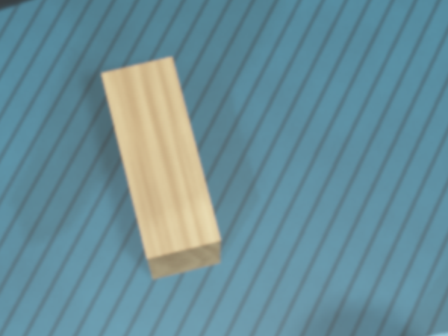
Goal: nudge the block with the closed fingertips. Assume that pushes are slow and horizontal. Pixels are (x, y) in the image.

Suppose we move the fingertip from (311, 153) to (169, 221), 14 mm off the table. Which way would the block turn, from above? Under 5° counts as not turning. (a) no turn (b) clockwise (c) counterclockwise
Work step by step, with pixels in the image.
In the image, it goes mostly left.
The center of mass is at (162, 170).
The push's line passes below the center of mass.
Pushing left, below the center of mass, turns it clockwise.
Answer: b
